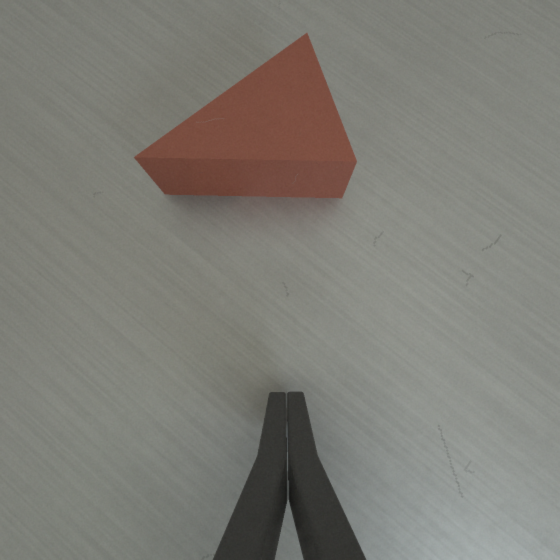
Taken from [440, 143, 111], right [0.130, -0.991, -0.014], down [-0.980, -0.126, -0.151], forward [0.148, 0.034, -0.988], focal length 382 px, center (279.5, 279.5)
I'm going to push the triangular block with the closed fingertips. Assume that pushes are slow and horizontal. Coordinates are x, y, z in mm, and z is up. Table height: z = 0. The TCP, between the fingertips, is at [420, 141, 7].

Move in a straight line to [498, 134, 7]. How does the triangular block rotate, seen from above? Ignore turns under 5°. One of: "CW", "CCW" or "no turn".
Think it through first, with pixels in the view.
The push goes from [286, 415] to [341, 140].
In the view, it goes mostly up.
The center of mass is at [268, 140]. Projected to the push's height, it's at [269, 149].
The push's line passes right of the center of mass.
Pushing up, right of the center of mass, turns it counterclockwise.
Answer: CCW
